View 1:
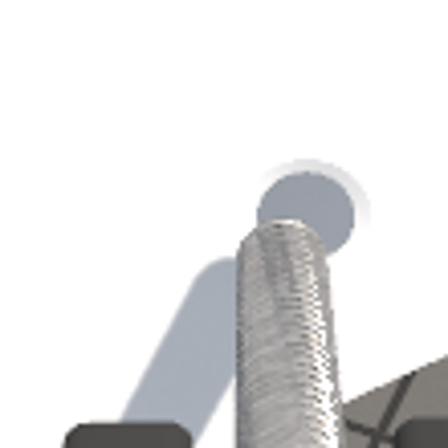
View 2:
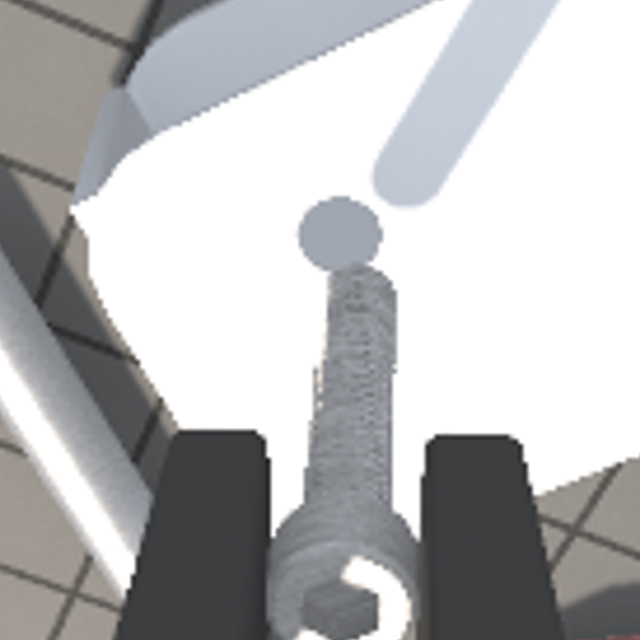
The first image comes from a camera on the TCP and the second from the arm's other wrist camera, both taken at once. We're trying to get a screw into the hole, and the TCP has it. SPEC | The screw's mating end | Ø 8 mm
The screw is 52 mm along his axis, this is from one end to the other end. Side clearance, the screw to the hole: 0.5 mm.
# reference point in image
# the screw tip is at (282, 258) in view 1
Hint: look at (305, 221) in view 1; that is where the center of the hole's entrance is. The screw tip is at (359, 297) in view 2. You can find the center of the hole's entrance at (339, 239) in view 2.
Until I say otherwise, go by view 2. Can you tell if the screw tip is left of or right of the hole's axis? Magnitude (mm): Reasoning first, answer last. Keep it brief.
Tip at (359, 297), hole at (339, 239)
Gap along the axis ≈ 10.3 mm
Pushed straight in, it lands at (360, 250)
Its miss has a component of 20.7 px right
Scale that way ≈ 9.59 px/mm
Offset = 20.7 / 9.59 = 2.2 mm
So: Right, 2.2 mm
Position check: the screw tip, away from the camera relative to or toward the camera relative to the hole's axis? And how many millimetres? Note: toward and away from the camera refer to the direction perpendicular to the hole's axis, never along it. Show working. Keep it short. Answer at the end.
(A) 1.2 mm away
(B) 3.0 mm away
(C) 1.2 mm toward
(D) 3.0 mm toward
View 2: tip at (359, 297), hole at (339, 239)
View 1: tip at (282, 258), hole at (305, 221)
Let g be the gap along the axis, d the offset away from view 2's camera, and s the offset to the right in view 2
s ≈ 2.2 mm
In view 2 it looks 5.7 mm out along the axis: 0.45 g + 0.89 d - 0.01 s = 5.7
In view 1 it looks 3.0 mm out along the axis: 0.41 g - 0.91 d - 0.03 s = 3.0
Solving: g = 10.2 mm, d = 1.2 mm
So: A
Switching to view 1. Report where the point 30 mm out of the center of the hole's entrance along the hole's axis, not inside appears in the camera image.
(311, 385)
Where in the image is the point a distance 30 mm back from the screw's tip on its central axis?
(289, 442)
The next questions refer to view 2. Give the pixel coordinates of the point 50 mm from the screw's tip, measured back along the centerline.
(342, 597)
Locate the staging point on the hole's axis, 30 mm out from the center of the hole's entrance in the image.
(333, 388)
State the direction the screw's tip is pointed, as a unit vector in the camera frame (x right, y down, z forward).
[0.06, -0.61, 0.79]
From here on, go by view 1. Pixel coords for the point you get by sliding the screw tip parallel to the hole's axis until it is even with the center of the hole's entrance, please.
(282, 209)
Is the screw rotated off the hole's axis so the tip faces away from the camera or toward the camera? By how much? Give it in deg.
0°
